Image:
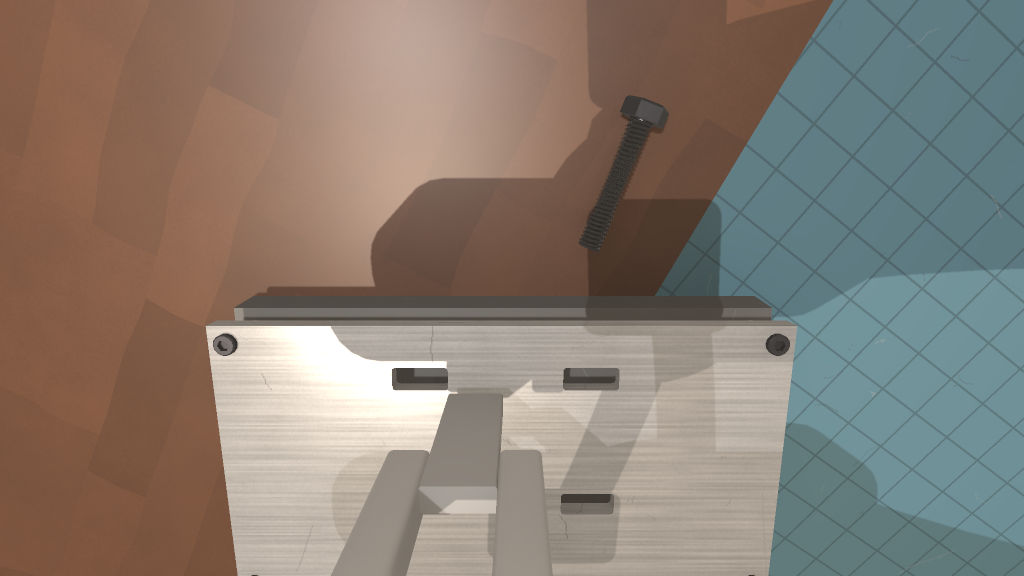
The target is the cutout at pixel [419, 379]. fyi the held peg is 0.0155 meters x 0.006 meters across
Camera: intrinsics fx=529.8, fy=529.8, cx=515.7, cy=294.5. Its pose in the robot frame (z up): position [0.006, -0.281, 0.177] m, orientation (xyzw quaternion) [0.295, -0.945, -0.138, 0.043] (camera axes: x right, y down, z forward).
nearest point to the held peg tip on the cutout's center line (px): (414, 389)
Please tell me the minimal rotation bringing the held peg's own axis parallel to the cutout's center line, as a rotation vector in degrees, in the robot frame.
[0, 0, 0]
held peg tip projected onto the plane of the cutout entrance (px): (477, 392)
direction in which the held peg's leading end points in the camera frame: [0.00, -0.21, 0.98]
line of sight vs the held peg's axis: 24.1°
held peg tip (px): (475, 403)
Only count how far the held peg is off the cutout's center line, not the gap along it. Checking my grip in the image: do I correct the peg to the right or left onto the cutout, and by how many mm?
Left, 17.6 mm
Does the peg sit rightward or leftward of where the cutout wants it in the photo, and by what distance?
Rightward, 17.6 mm
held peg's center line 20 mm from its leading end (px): (469, 436)
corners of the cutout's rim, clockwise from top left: (391, 367), (447, 367), (448, 390), (392, 390)
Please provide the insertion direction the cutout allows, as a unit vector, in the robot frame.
[-0.04, 0.06, -1.00]
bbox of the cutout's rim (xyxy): [391, 367, 448, 390]
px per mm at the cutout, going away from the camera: 3.1
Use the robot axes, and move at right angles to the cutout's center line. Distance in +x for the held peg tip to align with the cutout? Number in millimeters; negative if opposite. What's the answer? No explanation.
16.5
